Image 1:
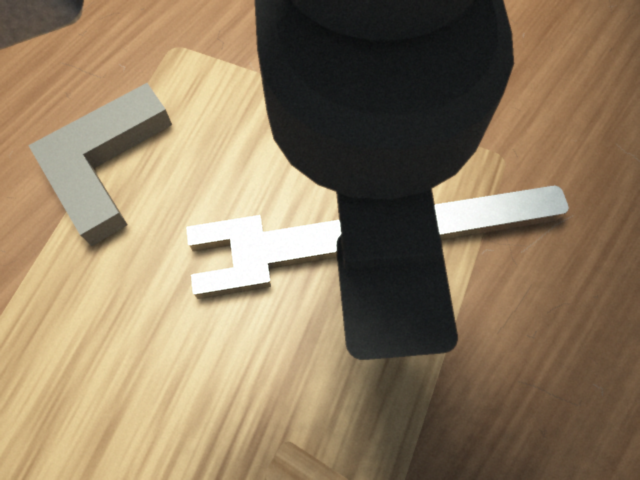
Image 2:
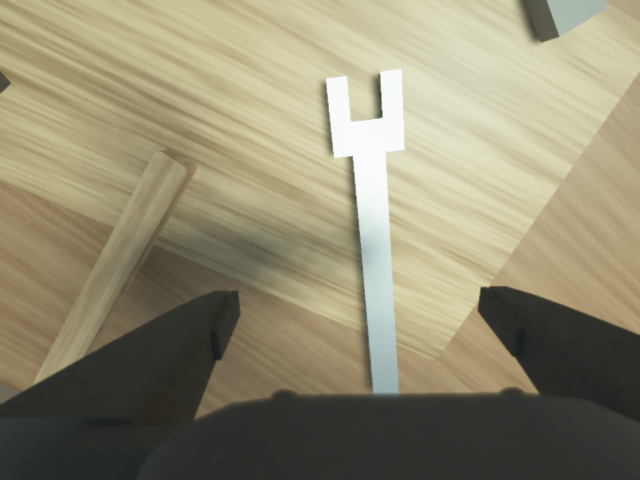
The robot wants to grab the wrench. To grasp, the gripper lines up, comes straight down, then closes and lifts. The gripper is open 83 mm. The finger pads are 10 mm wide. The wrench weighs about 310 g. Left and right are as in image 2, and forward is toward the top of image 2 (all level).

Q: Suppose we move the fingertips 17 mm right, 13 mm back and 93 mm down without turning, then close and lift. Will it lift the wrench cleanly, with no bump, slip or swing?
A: Yes.

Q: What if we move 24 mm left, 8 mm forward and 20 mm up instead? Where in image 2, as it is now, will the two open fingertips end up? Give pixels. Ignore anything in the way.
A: (139, 311) and (425, 307)

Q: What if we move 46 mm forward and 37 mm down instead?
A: (252, 156) and (457, 151)
